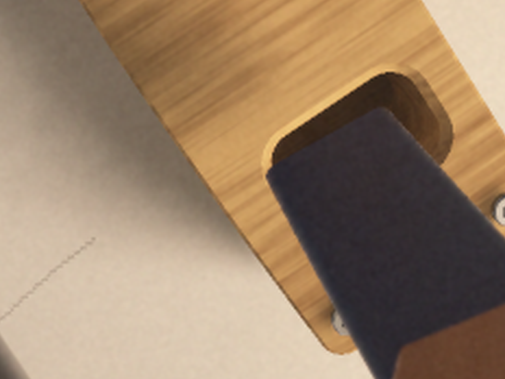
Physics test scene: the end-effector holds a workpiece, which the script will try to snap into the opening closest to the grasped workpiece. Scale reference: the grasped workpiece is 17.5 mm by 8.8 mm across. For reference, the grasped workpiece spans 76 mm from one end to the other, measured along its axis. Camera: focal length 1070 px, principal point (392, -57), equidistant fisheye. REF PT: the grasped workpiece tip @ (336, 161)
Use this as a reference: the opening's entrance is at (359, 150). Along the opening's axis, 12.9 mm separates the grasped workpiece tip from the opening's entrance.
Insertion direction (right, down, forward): [-0.22, -0.05, 0.97]
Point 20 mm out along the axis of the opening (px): (391, 190)
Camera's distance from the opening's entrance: 14.8 cm
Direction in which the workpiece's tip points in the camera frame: [-0.32, -0.22, 0.92]
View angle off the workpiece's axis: 29 degrees
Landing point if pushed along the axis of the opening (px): (320, 138)

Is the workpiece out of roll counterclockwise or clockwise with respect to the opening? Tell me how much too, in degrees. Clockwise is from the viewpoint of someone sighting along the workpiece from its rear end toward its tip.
5 degrees clockwise

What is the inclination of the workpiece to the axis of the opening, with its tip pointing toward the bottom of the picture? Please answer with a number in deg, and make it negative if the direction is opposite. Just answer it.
-9

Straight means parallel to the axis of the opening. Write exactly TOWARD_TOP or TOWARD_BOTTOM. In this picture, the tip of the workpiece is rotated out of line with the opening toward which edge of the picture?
TOWARD_TOP

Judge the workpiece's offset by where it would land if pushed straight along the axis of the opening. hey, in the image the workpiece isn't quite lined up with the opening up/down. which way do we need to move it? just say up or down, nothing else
down

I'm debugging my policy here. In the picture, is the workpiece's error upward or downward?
Upward

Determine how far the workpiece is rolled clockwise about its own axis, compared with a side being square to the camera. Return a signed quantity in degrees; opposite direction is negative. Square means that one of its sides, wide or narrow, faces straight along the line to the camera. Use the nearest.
6
